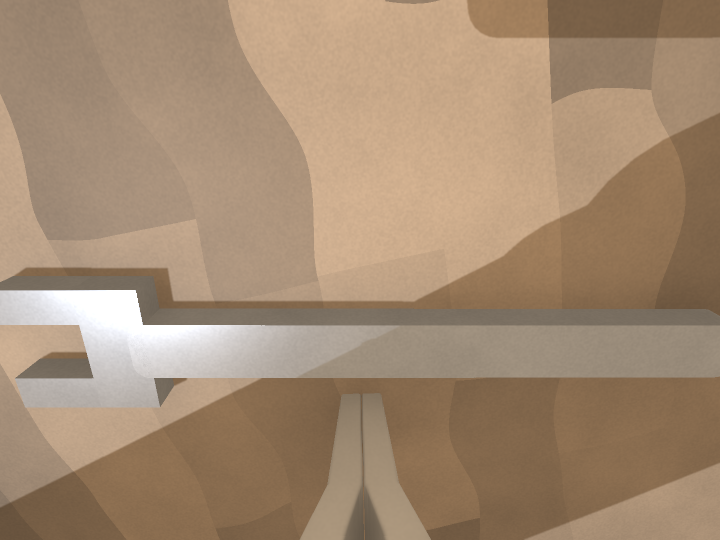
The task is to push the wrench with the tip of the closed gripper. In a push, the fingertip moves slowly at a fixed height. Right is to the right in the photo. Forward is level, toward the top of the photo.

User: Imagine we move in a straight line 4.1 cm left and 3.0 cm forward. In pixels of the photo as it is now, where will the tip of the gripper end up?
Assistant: (195, 329)

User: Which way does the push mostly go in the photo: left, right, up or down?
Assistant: left

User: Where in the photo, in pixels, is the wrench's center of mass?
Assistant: (342, 342)

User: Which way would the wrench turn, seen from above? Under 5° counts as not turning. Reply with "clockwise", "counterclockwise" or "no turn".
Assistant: clockwise

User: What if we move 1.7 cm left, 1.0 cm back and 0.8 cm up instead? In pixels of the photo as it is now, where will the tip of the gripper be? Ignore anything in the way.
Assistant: (298, 480)

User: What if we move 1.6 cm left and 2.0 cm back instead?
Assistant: (306, 482)
